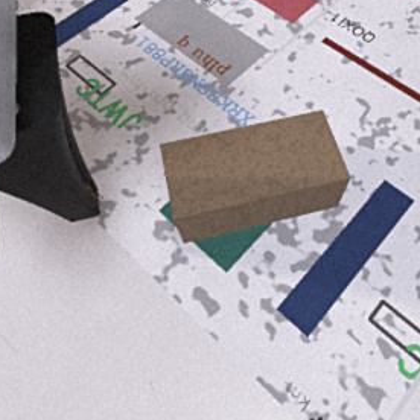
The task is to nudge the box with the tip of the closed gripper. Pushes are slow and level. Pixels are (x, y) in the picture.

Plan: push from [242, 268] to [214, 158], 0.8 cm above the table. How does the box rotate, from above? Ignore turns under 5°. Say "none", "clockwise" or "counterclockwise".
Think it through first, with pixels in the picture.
In the picture, it goes mostly up.
The center of mass is at [253, 177]. Projected to the push's height, it's at [252, 183].
The push's line passes left of the center of mass.
Pushing up, left of the center of mass, turns it clockwise.
Answer: clockwise
